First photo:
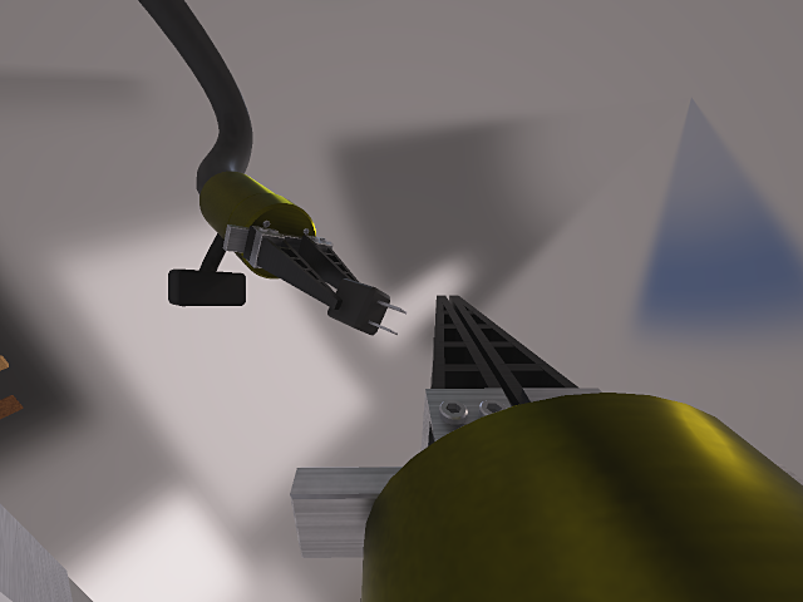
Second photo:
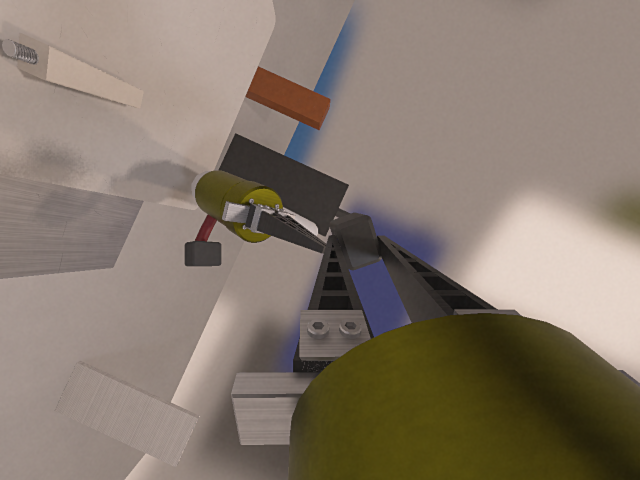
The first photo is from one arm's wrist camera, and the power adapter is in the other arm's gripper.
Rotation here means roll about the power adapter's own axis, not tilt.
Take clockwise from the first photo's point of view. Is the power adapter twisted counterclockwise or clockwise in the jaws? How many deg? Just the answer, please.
clockwise, 20°
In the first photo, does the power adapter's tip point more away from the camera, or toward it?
toward
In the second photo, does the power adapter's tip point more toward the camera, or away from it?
away
